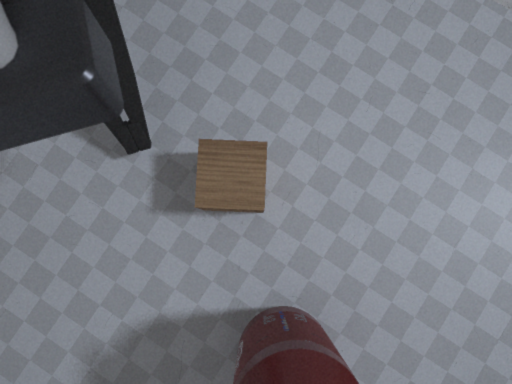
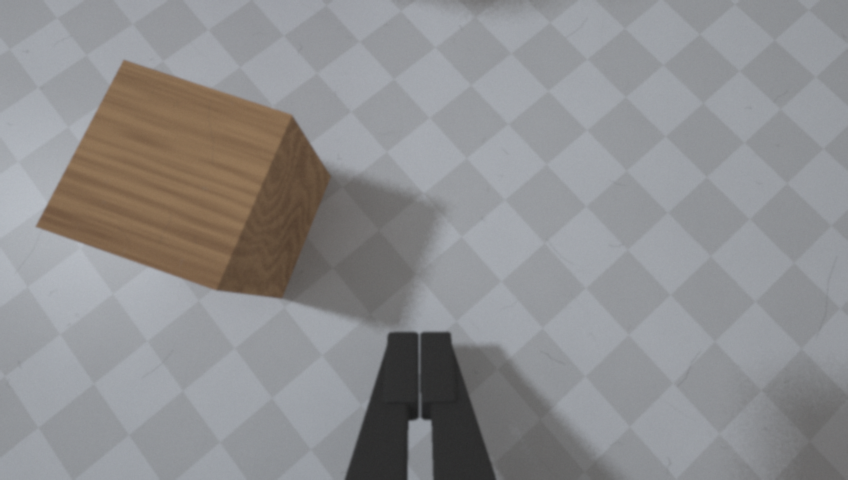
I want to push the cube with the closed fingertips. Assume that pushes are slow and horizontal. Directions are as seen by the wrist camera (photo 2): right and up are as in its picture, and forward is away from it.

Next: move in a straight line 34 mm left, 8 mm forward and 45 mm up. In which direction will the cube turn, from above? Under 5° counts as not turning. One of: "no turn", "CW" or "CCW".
CCW

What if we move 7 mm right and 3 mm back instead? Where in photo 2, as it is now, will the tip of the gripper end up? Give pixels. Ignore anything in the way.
[447, 344]

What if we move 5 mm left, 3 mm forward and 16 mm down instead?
[400, 399]

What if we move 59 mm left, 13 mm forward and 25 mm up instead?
[209, 238]

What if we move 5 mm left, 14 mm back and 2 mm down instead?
[397, 366]
